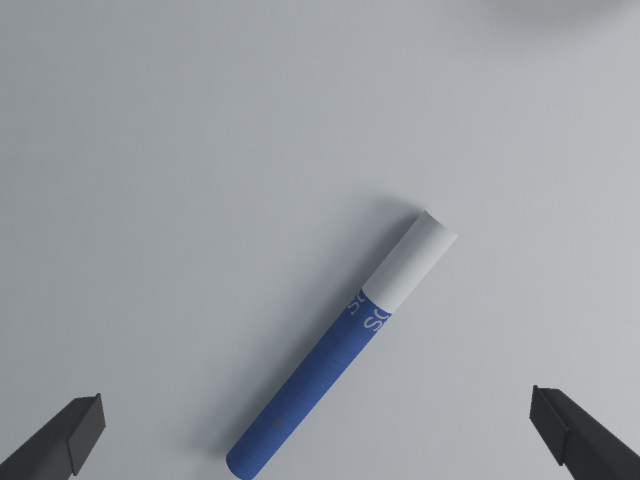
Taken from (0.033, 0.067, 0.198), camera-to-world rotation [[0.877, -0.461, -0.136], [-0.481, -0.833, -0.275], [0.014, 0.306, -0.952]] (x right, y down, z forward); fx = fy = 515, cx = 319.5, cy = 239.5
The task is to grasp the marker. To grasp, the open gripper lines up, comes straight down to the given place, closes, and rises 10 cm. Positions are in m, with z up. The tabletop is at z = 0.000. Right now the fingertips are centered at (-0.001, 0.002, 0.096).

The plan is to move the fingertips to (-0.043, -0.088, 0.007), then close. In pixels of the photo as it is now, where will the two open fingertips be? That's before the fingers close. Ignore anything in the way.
(220, 474) and (439, 470)

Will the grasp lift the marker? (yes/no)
no
